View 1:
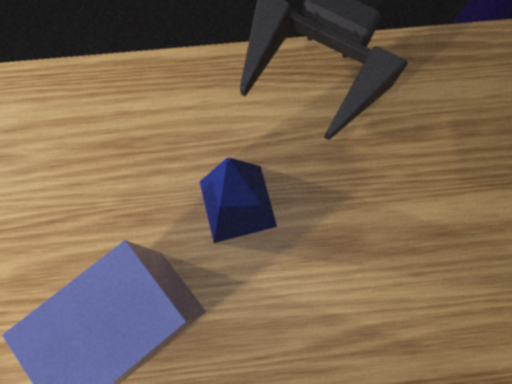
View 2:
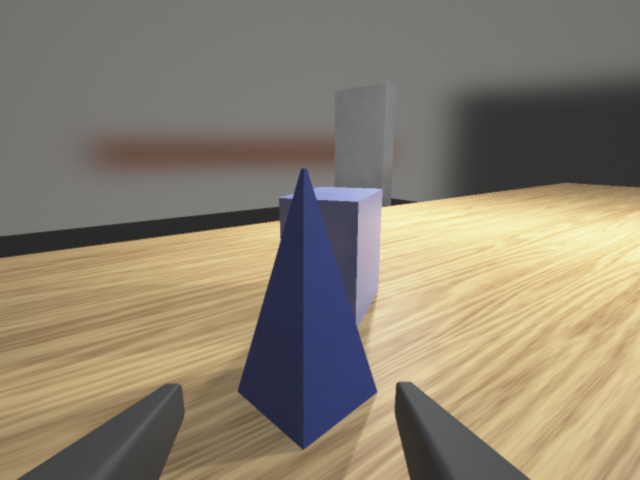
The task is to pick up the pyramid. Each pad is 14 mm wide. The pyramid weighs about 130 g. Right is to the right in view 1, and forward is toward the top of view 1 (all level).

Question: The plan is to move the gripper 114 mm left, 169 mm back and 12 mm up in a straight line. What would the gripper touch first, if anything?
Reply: The pyramid
